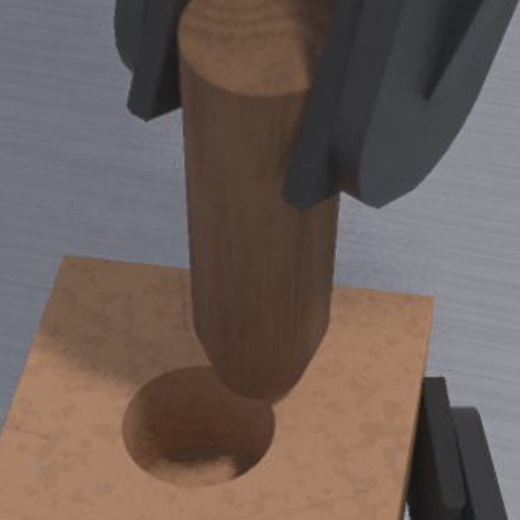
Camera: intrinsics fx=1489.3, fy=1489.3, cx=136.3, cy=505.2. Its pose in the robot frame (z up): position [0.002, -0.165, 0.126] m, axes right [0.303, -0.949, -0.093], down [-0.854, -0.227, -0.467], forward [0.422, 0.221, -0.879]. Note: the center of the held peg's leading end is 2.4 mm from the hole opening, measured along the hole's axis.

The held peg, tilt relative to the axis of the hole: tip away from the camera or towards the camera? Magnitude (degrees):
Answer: away, 6°

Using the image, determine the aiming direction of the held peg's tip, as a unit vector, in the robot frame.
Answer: [-0.02, 0.02, -1.00]

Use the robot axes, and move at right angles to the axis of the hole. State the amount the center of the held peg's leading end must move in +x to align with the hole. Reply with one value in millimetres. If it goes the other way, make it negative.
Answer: -6.3

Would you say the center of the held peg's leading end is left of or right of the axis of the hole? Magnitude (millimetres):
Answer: right, 5.6 mm

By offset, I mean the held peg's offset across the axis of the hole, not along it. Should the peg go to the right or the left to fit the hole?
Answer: It should go to the left.

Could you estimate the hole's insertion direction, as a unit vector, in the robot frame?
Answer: [-0.12, -0.03, -0.99]

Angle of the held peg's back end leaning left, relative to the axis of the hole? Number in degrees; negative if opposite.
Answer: -1

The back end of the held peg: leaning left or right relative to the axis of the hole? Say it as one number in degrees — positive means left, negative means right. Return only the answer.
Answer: -1

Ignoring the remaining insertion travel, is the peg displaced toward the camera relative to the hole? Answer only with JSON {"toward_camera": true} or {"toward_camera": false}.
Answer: {"toward_camera": false}

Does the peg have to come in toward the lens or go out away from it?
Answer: in
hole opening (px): (198, 424)
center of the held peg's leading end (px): (259, 361)
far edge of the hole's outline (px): (196, 365)
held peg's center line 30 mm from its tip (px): (264, 117)
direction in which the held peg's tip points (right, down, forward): [0.06, 0.48, 0.87]
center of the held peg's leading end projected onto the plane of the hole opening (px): (260, 378)
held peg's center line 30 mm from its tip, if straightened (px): (253, 85)
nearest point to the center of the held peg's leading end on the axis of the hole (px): (196, 407)
